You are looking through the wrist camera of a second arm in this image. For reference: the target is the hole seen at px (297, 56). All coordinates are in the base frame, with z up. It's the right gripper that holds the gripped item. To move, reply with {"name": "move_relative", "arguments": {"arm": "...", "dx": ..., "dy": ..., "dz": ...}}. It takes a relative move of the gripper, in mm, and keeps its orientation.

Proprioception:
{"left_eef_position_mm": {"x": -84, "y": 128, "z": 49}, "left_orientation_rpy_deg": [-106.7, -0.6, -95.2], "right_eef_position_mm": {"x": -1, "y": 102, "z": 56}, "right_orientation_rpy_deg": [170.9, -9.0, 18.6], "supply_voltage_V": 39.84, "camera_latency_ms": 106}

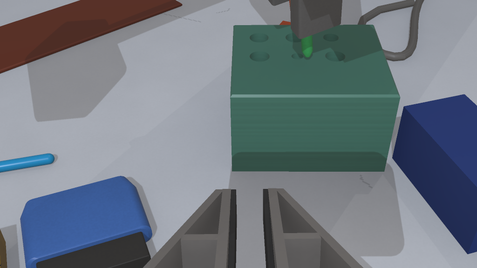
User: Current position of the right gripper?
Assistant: {"x": -1, "y": 102, "z": 56}

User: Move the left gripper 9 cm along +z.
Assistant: {"name": "move_relative", "arguments": {"arm": "left", "dx": 0, "dy": 0, "dz": 90}}

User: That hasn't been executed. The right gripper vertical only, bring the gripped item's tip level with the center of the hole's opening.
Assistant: {"name": "move_relative", "arguments": {"arm": "right", "dx": 0, "dy": 0, "dz": -3}}
